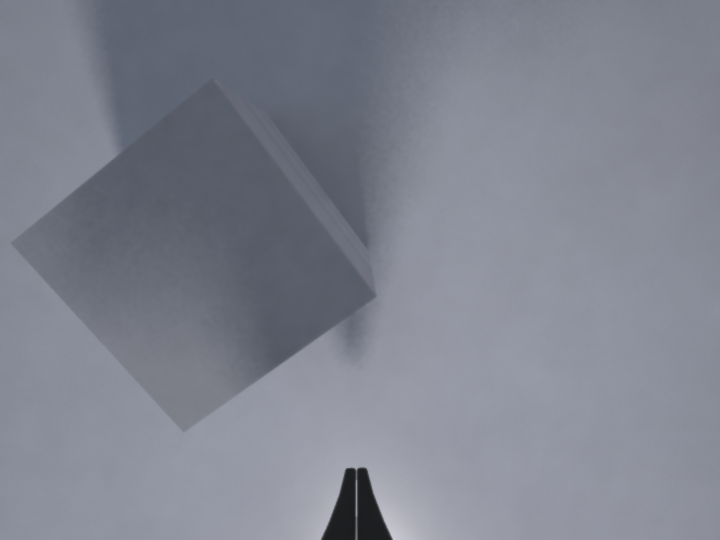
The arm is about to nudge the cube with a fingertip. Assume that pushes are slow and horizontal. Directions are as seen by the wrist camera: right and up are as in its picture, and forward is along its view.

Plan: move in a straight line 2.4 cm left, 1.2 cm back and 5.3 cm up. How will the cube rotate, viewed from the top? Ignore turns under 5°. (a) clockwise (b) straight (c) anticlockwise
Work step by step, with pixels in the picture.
The push goes from [356, 483] to [262, 301].
In the picture, it goes mostly up.
The center of mass is at [230, 248].
The push's line passes through the center of mass.
Pushing up, through the center of mass, slides it with almost no turn.
Answer: b
